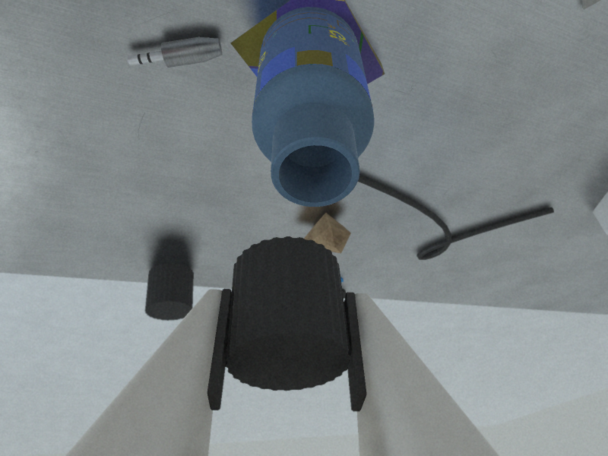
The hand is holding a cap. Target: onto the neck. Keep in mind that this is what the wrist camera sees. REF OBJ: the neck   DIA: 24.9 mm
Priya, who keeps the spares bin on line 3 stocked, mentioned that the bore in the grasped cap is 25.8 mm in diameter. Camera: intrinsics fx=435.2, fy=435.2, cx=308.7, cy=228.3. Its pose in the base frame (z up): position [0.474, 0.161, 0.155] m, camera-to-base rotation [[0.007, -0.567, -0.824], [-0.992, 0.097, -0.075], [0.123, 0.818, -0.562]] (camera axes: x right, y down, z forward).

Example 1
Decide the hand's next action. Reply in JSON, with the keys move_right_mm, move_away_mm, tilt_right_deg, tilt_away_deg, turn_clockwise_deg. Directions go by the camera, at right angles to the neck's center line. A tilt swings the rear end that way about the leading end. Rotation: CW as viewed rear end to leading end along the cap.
{"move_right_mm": 8.3, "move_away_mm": -19.7, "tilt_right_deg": -2, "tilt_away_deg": 0, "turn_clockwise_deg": 0}

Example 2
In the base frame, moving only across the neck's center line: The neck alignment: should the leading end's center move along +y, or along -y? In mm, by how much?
-y, 8.6 mm

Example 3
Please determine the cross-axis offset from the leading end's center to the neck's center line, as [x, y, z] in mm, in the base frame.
[19.4, -8.6, -2.3]

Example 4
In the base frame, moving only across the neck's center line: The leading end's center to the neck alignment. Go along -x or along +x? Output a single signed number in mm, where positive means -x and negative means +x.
-19.4

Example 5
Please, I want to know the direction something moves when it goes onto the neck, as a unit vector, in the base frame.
[-0.16, -0.10, -0.98]
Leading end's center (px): (286, 272)
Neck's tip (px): (315, 175)
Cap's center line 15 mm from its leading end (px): (287, 318)
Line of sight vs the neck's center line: 39°
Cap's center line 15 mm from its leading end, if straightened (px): (285, 317)
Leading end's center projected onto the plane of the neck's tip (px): (287, 225)
